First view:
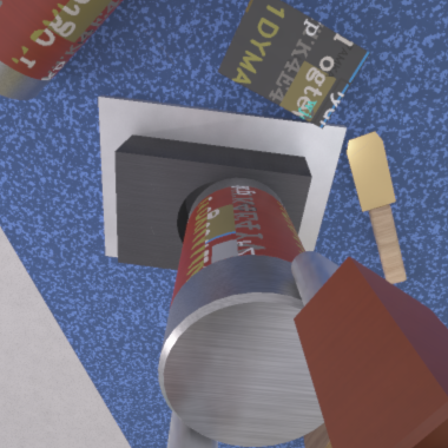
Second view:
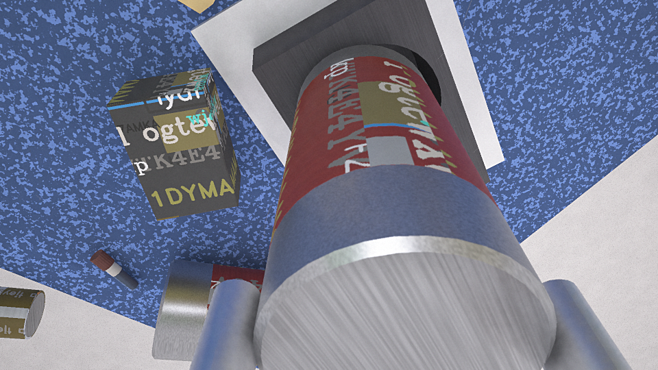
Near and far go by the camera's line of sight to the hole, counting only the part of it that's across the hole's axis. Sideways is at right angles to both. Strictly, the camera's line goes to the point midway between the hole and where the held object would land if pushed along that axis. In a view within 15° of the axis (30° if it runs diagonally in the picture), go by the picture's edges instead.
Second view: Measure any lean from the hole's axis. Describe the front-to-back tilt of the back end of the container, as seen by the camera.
Leaning toward the camera
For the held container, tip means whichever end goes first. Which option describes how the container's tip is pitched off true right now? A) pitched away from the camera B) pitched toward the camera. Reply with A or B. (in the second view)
A
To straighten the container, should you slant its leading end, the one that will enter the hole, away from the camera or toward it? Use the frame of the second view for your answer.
toward
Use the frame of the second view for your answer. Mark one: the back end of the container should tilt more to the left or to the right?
right
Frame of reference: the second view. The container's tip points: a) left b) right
b
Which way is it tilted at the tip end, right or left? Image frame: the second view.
right
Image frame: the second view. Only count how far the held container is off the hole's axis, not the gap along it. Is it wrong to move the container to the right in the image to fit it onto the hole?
No
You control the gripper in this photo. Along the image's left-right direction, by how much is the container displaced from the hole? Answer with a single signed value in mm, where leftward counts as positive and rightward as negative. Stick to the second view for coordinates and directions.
+6 mm
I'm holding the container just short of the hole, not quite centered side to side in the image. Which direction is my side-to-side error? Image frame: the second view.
Leftward.
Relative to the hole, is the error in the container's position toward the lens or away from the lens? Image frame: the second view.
Toward the lens
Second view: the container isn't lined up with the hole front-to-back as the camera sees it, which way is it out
forward, toward the camera
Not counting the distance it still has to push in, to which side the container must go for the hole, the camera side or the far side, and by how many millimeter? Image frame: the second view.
To the far side, 7 mm.
